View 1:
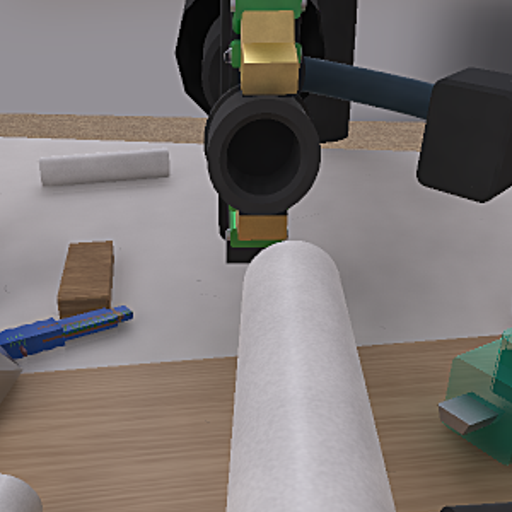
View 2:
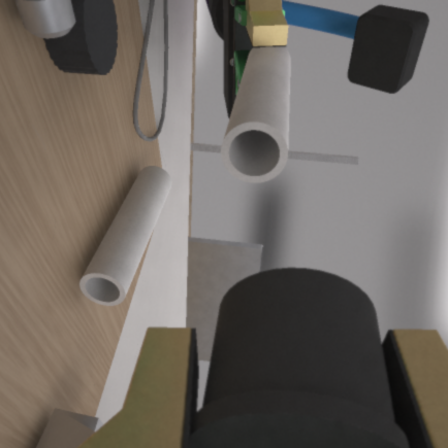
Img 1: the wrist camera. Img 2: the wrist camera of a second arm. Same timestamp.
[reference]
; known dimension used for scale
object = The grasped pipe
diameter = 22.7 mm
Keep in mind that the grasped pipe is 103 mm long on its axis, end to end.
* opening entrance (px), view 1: (263, 159)
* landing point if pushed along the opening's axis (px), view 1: (272, 206)
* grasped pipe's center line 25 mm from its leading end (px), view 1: (294, 333)
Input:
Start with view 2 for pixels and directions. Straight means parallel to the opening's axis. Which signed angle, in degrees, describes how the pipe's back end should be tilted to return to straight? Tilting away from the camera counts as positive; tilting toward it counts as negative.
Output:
-4°
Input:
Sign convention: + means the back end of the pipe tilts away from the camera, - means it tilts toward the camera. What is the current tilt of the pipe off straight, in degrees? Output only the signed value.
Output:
+4
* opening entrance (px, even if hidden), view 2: (295, 320)
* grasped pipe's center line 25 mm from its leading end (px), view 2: (259, 123)
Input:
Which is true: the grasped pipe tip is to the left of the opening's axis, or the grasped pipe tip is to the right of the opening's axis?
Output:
left
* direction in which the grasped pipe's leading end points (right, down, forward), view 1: [0.11, -0.52, 0.85]
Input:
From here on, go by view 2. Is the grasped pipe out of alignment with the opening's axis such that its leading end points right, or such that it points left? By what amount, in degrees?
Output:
0°
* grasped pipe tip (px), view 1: (291, 286)
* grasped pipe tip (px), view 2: (254, 154)
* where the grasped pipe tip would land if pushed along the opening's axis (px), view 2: (231, 305)
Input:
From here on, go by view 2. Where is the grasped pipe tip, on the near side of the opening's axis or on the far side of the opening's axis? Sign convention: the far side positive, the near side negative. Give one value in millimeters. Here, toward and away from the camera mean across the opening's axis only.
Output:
-3.5
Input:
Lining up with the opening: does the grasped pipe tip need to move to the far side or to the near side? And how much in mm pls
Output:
3.5 mm to the far side
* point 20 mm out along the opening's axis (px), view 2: (295, 258)
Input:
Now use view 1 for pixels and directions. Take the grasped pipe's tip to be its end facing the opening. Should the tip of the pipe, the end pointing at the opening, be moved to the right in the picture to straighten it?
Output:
No
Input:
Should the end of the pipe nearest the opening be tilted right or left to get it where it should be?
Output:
left
